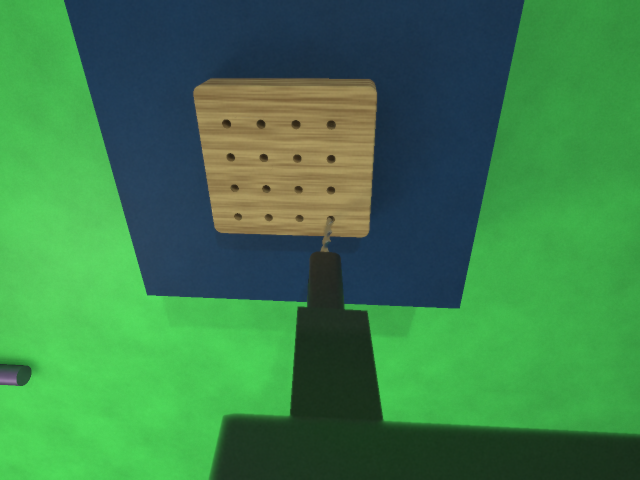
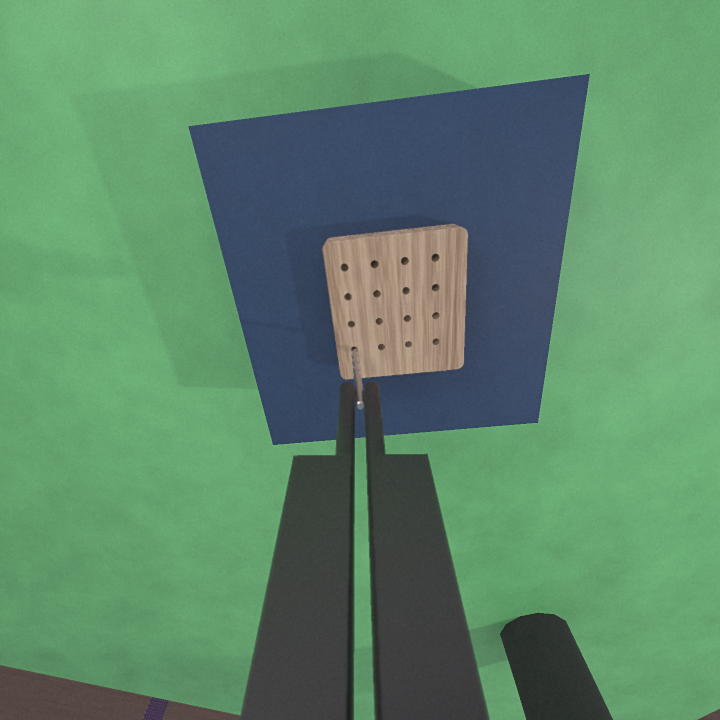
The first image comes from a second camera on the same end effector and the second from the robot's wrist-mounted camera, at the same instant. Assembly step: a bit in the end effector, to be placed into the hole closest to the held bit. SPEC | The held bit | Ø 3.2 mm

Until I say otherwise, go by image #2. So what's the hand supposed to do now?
Tilt the bit's tail end 3° to the left, pivoting on its leading end. Then guide it straight in.
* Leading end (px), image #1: (330, 220)
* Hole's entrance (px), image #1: (330, 219)
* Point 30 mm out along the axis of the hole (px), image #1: (326, 259)
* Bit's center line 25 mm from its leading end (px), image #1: (325, 249)
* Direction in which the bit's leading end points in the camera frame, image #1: [0.10, -0.47, 0.88]
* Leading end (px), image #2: (354, 350)
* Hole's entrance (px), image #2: (354, 349)
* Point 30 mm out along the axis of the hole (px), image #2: (353, 379)
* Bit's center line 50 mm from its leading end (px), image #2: (360, 405)
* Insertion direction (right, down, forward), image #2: [0.00, -0.45, 0.89]
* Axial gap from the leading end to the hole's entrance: 1.2 mm
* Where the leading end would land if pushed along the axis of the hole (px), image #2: (354, 349)
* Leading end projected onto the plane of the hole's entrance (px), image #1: (330, 219)
